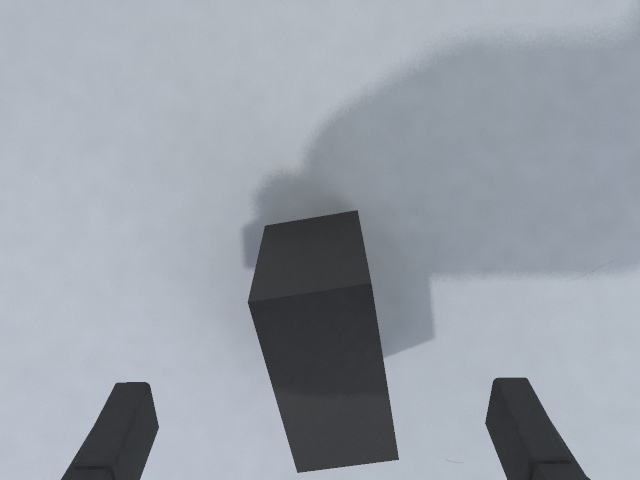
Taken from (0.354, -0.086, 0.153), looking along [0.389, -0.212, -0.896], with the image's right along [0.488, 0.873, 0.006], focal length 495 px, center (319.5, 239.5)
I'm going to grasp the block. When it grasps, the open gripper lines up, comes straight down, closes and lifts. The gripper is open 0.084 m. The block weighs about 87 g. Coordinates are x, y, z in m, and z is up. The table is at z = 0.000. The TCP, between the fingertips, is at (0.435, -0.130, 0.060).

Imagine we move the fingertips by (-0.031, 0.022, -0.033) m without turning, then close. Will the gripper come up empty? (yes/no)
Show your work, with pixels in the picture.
Open fingertips: (185, 215) and (486, 211)
Their height above the table: 0.026 m
Way in: clear.
Between the pads: nothing. They close 0.004 m to the side of it.
Answer: yes
